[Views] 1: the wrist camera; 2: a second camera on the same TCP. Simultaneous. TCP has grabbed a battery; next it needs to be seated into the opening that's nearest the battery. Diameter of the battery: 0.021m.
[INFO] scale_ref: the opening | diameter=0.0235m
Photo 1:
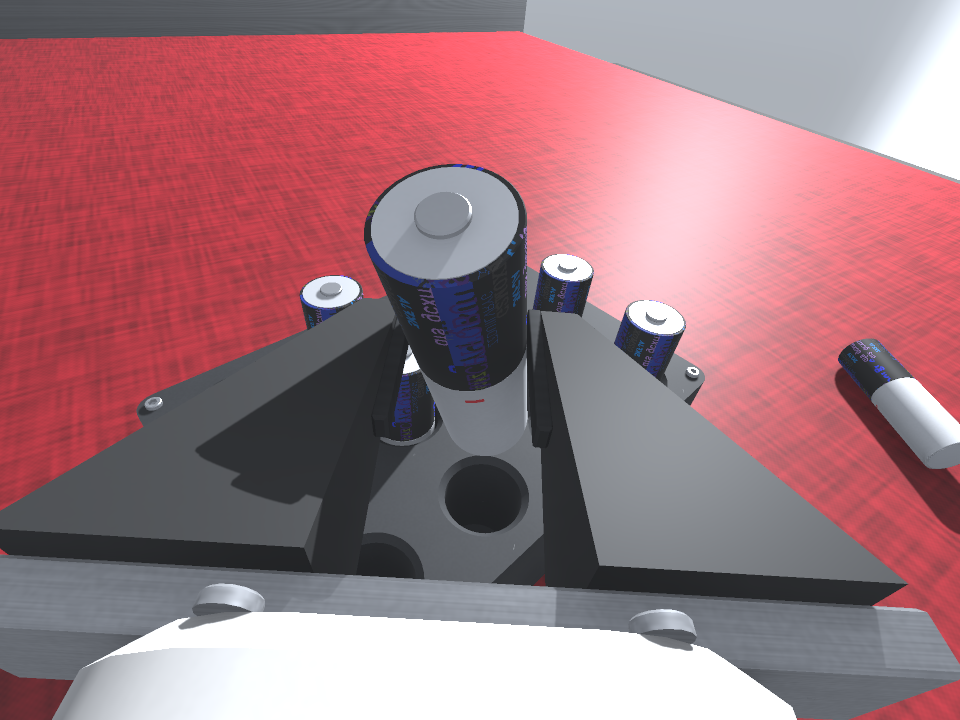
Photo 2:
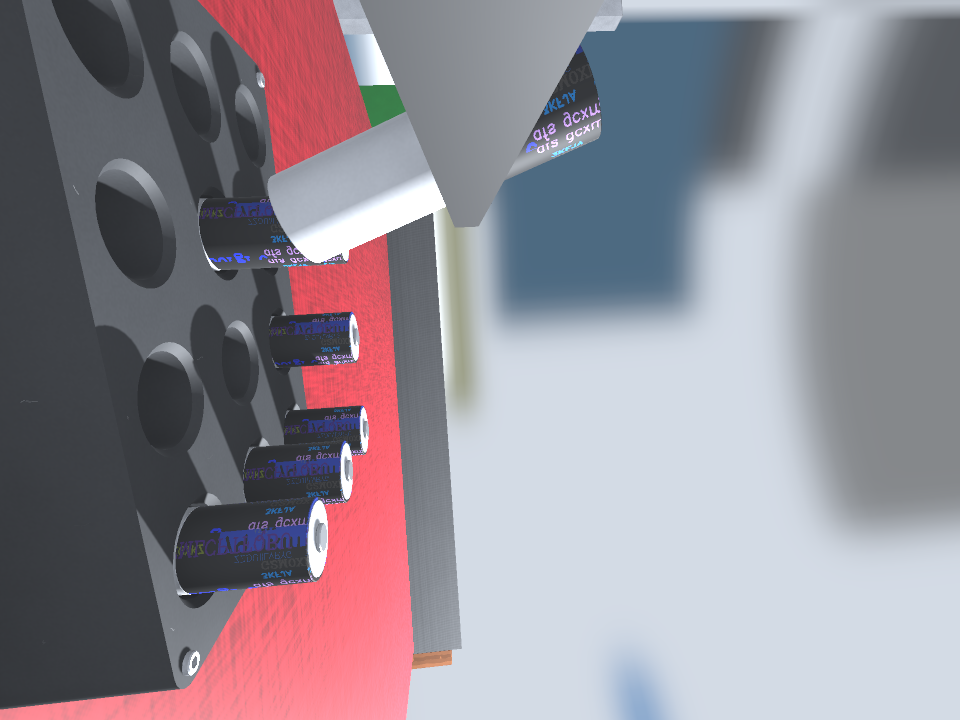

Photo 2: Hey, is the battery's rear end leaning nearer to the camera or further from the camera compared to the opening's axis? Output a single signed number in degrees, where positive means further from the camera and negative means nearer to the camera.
-6
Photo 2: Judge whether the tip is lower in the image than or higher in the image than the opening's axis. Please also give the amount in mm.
lower, 0.3 mm
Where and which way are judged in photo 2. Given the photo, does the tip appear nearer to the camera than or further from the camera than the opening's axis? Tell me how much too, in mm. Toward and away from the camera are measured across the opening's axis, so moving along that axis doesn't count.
further, 2.8 mm
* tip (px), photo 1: (486, 416)
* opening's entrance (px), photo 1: (483, 493)
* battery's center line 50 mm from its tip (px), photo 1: (463, 307)
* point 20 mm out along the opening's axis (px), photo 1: (489, 453)
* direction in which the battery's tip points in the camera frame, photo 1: [0.09, 0.46, 0.88]
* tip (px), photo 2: (296, 221)
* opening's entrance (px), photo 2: (140, 225)
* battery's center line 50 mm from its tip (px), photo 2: (496, 128)
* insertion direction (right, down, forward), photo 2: [-0.99, 0.07, -0.08]
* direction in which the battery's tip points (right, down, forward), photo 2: [-0.92, 0.36, 0.13]
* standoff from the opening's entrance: 32.8 mm
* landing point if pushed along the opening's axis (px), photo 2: (148, 227)
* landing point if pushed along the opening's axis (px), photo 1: (477, 486)
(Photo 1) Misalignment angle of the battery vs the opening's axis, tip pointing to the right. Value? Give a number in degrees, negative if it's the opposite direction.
+7
